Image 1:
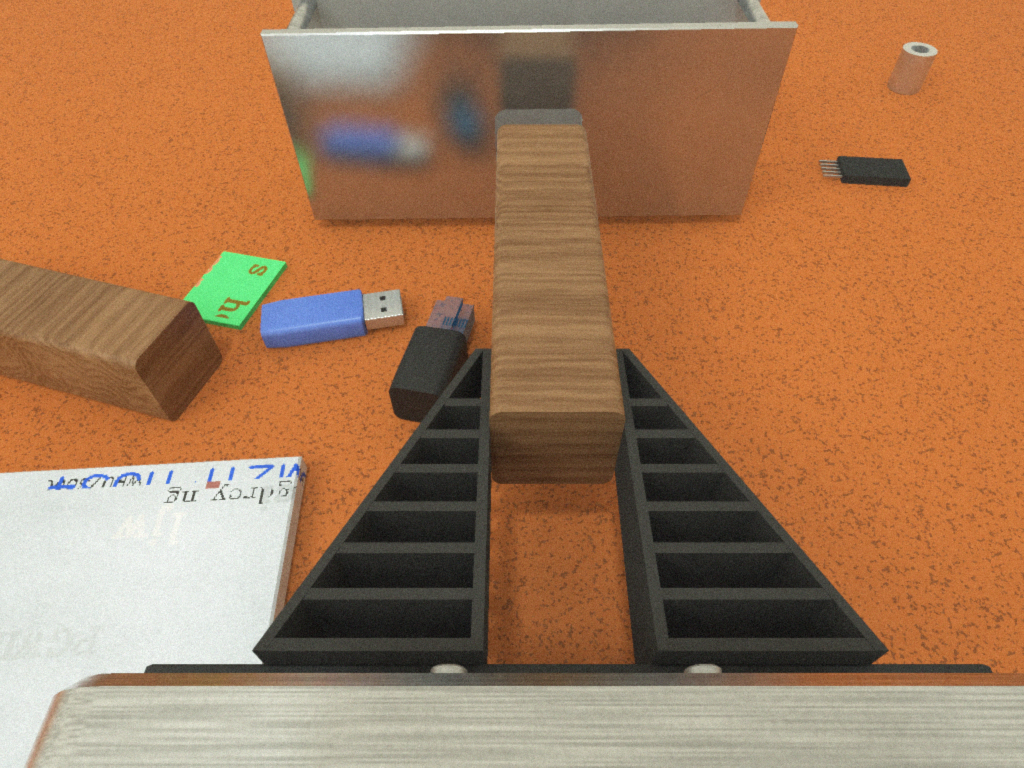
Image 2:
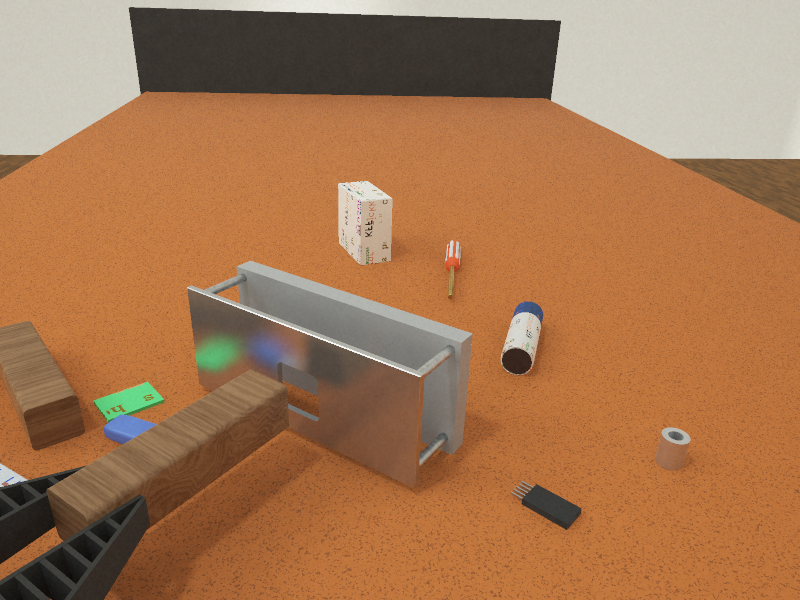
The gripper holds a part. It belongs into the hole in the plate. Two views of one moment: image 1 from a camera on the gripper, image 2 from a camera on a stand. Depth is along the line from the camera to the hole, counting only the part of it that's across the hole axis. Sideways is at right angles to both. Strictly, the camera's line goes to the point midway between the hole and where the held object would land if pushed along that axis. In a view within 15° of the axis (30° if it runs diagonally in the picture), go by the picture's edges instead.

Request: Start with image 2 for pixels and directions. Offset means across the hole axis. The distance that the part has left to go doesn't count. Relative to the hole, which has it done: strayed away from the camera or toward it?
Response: toward
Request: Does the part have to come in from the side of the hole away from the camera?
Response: No
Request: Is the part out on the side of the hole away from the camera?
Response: No
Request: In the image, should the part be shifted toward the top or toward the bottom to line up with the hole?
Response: Toward the bottom
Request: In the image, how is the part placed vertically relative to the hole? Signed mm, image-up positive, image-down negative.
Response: +5.3 mm
